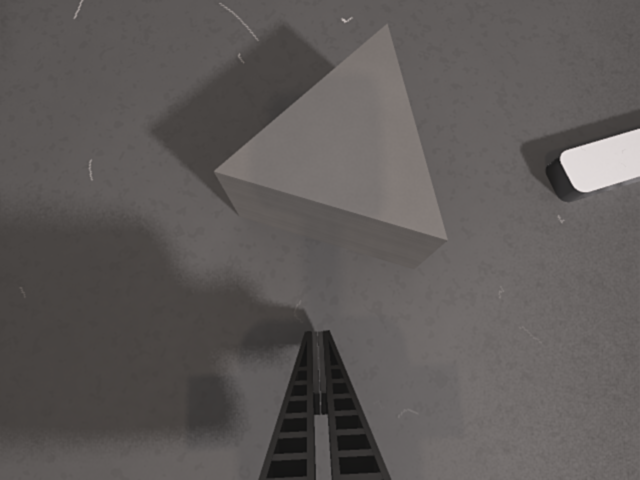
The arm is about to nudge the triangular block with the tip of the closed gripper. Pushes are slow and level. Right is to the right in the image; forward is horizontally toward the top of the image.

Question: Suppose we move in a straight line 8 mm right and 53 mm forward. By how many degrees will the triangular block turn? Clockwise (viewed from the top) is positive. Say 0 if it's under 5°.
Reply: 0

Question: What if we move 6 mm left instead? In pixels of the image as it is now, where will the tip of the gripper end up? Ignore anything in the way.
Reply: [300, 341]

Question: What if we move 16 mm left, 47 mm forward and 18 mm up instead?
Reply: [272, 206]

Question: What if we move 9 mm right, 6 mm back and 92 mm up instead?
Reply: [375, 370]

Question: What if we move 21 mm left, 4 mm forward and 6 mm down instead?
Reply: [265, 330]
